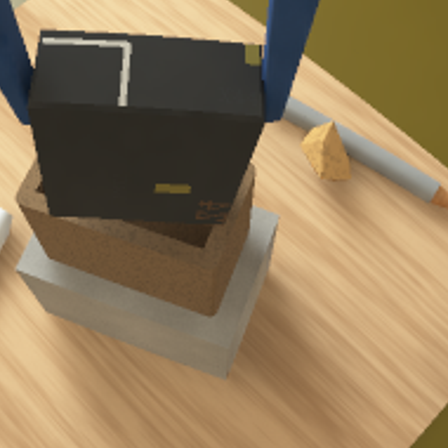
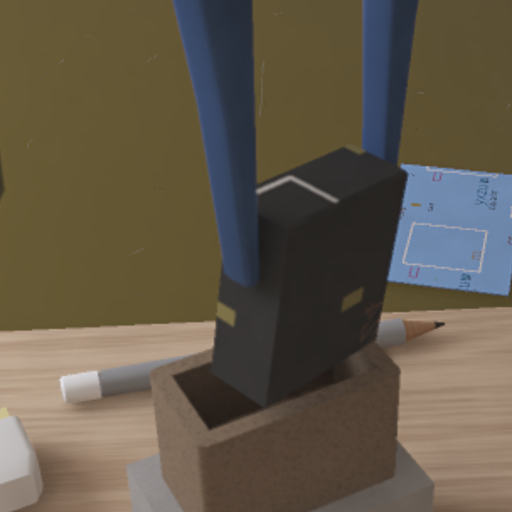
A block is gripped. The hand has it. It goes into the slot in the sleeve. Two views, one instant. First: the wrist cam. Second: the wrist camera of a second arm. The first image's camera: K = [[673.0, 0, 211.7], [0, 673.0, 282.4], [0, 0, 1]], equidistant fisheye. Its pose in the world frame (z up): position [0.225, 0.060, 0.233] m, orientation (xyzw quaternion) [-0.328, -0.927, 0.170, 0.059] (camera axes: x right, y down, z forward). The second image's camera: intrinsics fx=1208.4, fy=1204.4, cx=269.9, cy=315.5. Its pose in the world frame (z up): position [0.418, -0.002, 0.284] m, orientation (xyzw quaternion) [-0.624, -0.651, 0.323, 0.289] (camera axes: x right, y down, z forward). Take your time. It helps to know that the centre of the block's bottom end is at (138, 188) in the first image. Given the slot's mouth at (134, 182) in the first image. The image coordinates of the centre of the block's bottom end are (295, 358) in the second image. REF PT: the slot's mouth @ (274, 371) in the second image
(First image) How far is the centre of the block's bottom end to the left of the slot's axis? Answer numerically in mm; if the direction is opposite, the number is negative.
-1

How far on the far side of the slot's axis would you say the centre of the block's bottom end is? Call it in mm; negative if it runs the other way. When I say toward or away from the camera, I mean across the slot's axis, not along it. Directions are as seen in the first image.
-6

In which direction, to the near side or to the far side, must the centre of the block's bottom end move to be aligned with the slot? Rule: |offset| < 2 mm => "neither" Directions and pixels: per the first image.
Far side

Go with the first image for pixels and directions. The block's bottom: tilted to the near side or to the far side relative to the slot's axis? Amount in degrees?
Far side, 5°

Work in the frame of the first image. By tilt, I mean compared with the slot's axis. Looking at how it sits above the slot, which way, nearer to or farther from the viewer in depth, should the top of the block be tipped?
Away from the viewer

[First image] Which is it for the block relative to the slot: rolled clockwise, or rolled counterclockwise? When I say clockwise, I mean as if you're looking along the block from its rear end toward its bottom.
Counterclockwise

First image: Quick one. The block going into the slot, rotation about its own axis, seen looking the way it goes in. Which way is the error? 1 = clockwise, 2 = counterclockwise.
2
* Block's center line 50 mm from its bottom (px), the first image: (149, 72)
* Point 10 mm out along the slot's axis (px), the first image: (129, 162)
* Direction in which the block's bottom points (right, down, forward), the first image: [-0.14, 0.30, 0.94]
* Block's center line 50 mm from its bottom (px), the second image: (321, 183)
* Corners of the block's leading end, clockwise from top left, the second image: (215, 375), (323, 314), (371, 342), (264, 407)
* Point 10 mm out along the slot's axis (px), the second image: (273, 341)
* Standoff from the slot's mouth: 6 mm
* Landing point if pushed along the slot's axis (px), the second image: (295, 376)
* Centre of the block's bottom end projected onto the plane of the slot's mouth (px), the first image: (141, 200)

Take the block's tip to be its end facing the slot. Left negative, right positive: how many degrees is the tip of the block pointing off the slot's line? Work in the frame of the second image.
-8°

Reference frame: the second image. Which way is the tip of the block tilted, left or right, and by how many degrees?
Left, 8 degrees
